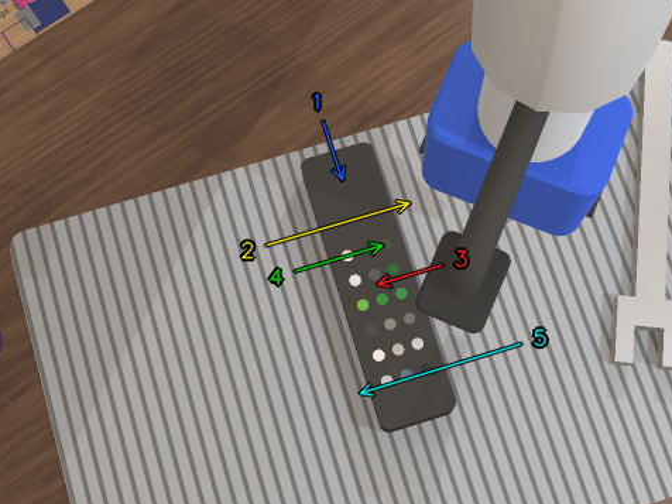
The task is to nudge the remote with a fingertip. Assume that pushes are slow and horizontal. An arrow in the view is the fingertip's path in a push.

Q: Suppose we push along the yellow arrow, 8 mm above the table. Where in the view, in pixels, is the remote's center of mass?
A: (376, 284)

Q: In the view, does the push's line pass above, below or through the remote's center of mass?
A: Above it

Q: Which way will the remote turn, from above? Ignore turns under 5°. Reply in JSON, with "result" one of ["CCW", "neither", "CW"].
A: {"result": "CW"}
